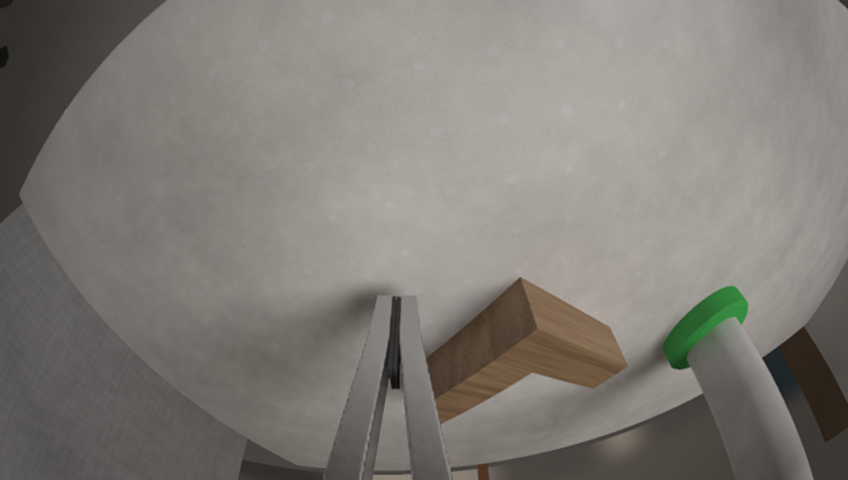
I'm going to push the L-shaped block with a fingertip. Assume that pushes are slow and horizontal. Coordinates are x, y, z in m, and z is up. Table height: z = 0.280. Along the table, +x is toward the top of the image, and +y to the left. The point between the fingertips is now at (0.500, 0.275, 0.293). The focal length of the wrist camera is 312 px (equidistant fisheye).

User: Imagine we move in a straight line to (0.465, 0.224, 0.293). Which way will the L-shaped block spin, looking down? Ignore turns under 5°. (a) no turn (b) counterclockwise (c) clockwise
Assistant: a

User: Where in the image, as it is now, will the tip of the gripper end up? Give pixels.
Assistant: (497, 347)

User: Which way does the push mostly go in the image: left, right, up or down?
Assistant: right

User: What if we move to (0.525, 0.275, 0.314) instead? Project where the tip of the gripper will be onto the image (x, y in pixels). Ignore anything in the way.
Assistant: (390, 305)

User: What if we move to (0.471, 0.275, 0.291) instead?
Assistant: (401, 341)
